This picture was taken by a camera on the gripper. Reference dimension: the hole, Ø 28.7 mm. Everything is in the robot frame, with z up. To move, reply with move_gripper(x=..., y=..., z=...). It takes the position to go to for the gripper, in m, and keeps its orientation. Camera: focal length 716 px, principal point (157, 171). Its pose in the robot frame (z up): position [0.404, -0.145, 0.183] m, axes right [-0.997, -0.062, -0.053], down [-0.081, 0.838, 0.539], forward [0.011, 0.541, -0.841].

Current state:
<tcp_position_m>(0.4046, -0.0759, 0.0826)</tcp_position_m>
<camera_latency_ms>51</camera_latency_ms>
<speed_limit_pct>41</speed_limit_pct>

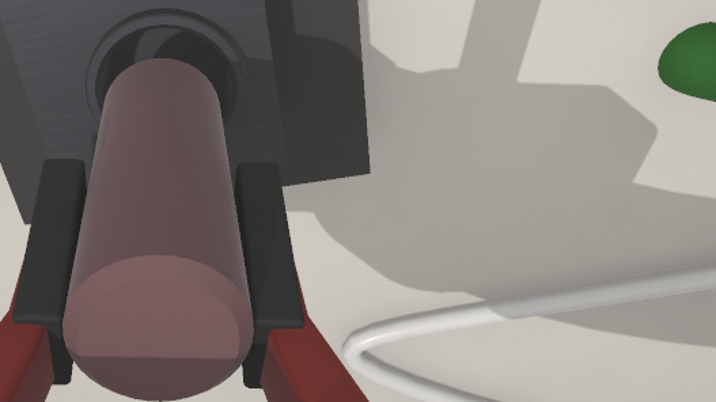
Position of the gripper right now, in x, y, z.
(0.4046, -0.0759, 0.0826)

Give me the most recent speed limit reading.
41%

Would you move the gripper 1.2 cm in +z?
move_gripper(x=0.4046, y=-0.0759, z=0.0946)
